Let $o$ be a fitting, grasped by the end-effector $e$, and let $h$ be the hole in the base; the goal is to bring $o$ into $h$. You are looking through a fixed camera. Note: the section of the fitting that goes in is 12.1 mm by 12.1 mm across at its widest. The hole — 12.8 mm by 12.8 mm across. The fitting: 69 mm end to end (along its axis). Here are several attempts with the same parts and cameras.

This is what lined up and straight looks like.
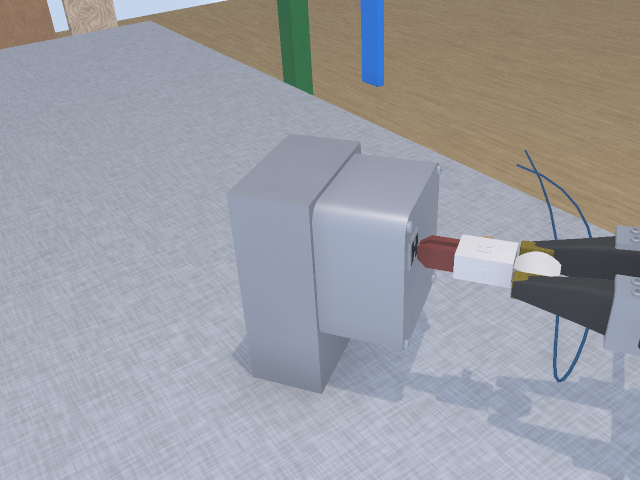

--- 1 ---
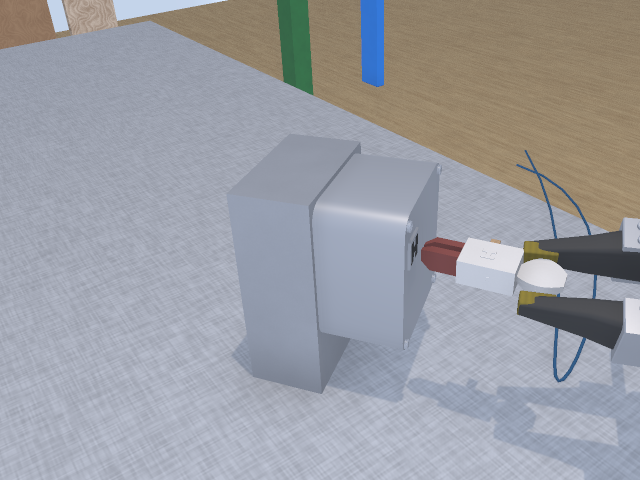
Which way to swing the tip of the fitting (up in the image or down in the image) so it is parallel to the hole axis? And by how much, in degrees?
down, 3.2°
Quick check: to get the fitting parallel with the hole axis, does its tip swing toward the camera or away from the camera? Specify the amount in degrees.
toward, 4.6°
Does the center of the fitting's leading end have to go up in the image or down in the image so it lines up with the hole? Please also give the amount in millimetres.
up, 0.5 mm
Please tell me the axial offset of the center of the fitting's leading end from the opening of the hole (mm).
5.2 mm

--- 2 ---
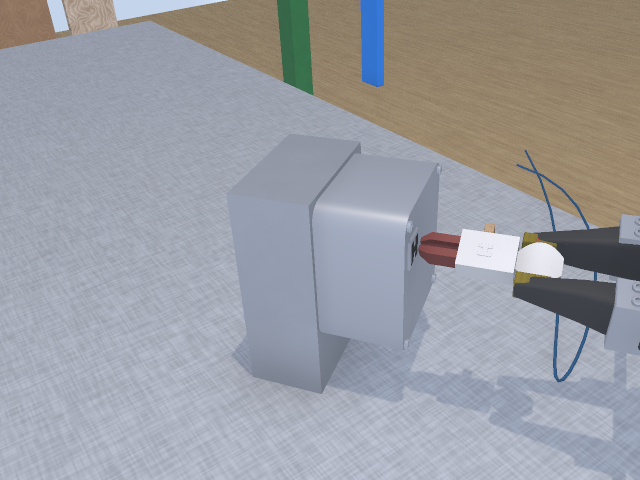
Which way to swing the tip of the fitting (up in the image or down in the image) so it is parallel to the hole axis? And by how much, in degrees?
up, 0.4°
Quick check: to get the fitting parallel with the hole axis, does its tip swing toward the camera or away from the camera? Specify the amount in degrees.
toward, 0.2°
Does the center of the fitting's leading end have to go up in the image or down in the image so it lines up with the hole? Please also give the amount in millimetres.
down, 1.7 mm
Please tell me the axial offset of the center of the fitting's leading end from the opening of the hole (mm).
2.8 mm

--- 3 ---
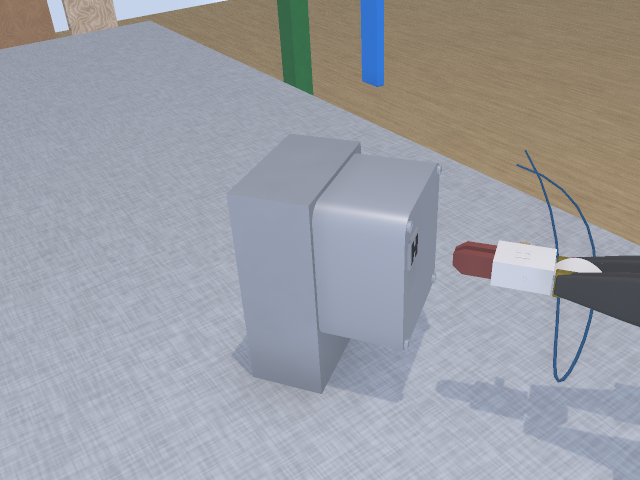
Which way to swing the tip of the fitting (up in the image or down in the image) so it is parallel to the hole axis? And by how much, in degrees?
up, 0.1°
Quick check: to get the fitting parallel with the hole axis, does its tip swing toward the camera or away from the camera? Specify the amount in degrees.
away, 0.2°
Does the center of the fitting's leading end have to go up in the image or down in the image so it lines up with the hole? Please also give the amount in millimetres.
up, 0.2 mm
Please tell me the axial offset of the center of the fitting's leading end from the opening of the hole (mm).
20.3 mm

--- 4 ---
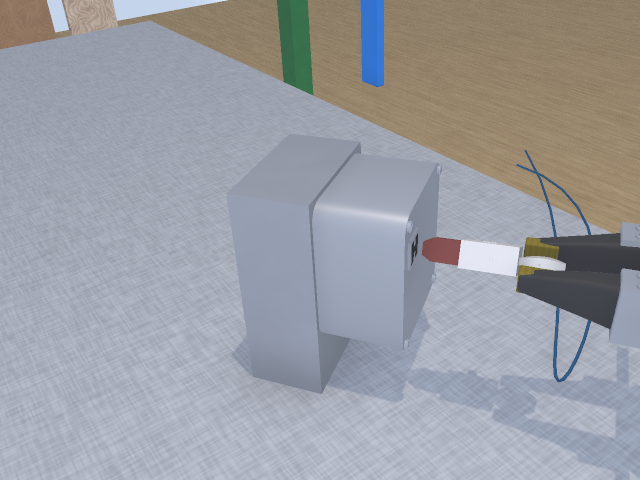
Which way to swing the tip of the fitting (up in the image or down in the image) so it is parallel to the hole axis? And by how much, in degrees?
up, 1.2°
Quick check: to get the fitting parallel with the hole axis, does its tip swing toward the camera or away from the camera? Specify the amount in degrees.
toward, 1.9°
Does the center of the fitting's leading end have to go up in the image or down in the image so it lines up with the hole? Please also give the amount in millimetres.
down, 1.4 mm
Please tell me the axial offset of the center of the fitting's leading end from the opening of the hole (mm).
4.1 mm

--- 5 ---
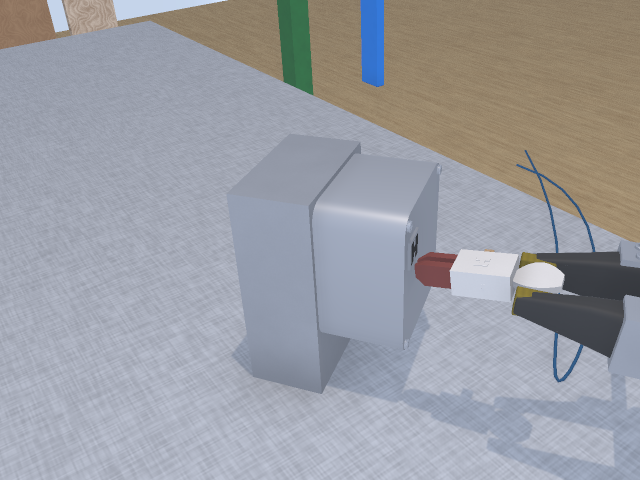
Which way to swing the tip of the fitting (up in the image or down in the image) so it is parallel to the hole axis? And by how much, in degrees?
up, 3.7°
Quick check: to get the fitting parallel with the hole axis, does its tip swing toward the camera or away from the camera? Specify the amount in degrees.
toward, 7.7°
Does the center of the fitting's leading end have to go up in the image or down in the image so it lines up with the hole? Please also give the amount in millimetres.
up, 9.1 mm
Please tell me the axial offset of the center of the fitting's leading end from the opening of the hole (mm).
4.5 mm

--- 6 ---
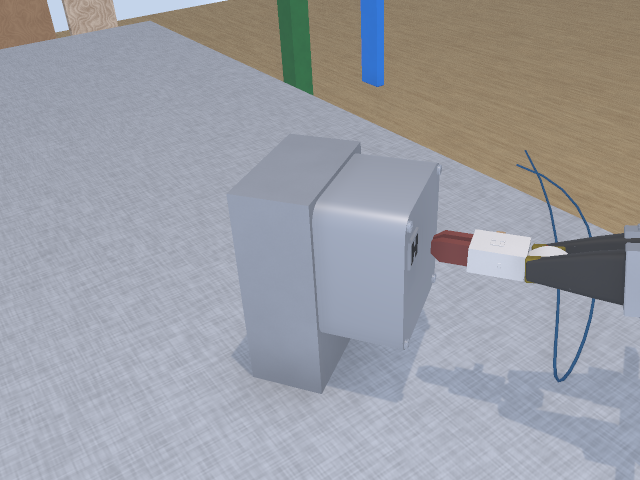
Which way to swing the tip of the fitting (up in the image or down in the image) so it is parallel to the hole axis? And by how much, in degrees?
0.0°
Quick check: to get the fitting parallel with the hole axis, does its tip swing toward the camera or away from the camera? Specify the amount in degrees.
0.0°
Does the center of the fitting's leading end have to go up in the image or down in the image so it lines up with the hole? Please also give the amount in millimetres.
down, 3.9 mm
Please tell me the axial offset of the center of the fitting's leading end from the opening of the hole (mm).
7.4 mm

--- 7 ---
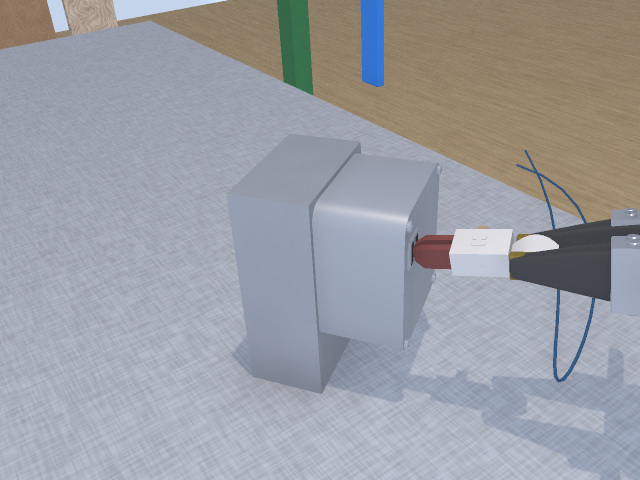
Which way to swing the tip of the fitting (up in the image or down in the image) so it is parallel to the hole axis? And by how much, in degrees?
up, 8.2°
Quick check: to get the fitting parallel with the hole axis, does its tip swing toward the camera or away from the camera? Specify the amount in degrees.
toward, 4.5°
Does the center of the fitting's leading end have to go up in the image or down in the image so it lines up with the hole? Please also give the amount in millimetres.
up, 1.2 mm
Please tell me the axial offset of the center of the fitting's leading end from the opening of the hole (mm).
0.8 mm
